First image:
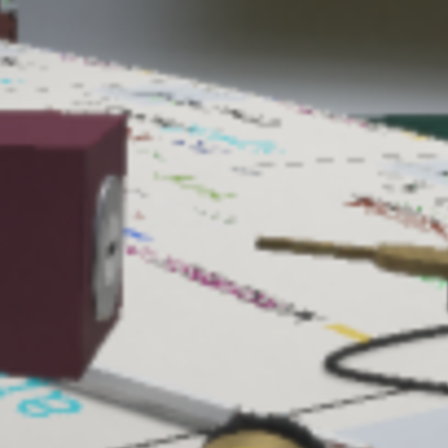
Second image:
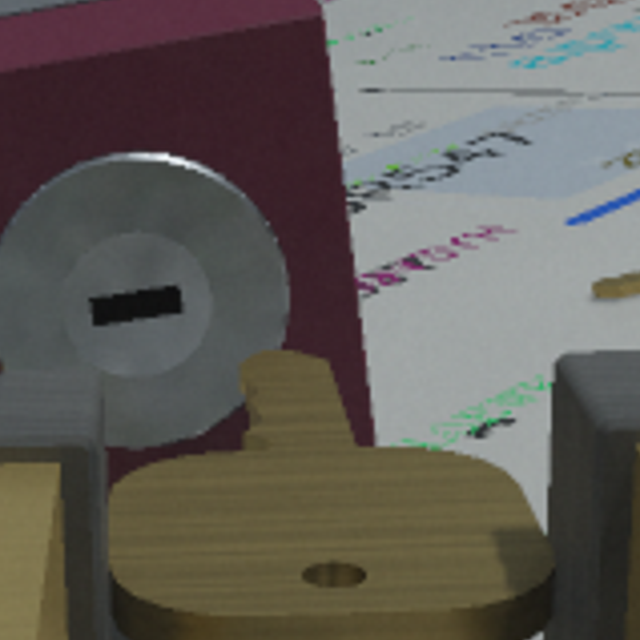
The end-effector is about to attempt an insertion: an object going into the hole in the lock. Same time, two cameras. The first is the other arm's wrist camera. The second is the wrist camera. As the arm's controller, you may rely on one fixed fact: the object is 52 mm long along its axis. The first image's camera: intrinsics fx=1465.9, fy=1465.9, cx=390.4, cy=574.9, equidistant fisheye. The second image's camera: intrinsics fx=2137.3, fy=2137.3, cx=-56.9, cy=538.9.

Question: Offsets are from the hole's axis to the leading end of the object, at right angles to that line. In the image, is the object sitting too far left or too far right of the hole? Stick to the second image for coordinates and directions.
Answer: Right
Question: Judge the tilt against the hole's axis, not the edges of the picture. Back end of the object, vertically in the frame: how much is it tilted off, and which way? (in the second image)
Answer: 1.8°, down
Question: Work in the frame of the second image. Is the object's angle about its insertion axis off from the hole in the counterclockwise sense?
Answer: No.
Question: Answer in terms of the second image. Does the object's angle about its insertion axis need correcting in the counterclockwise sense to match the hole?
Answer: Yes.
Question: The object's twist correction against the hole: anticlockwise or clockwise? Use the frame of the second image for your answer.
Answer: The twist correction is anticlockwise.
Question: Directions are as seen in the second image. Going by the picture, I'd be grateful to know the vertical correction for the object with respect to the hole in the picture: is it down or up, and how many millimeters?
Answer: Down, 2.6 mm
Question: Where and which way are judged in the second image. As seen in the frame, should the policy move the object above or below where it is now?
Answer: Below
